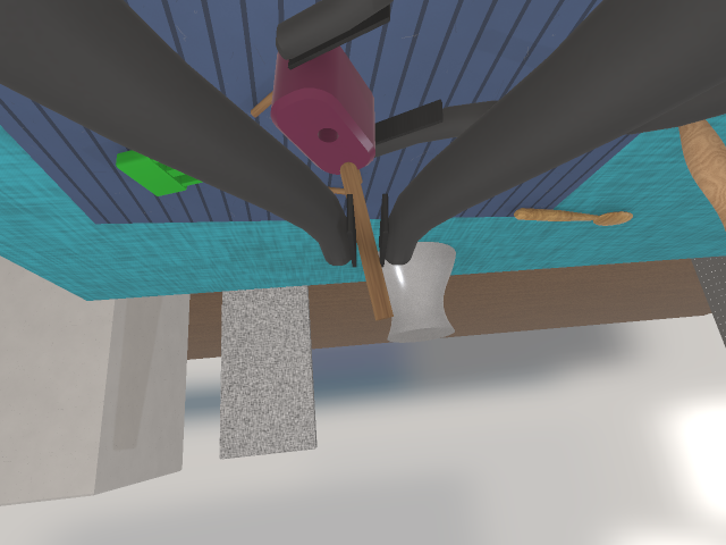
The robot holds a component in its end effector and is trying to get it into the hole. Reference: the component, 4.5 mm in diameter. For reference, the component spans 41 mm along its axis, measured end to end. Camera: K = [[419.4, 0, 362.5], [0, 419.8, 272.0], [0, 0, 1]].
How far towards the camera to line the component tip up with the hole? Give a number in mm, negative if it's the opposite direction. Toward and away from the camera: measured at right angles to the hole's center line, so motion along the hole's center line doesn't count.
-0.5

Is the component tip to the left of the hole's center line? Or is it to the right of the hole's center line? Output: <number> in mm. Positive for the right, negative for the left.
+5.1

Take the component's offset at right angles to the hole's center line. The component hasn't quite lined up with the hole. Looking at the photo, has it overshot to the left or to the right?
It has overshot to the right.

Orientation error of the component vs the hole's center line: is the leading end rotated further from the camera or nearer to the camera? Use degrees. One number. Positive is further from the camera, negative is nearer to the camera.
-12

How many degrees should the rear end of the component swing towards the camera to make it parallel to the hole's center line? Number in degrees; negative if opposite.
+12
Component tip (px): [346, 163]
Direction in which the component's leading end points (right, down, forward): [-0.23, -0.96, 0.18]
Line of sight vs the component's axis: 65°
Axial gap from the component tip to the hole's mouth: 9.4 mm
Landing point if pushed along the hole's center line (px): [347, 135]
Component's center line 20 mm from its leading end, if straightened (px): [345, 230]
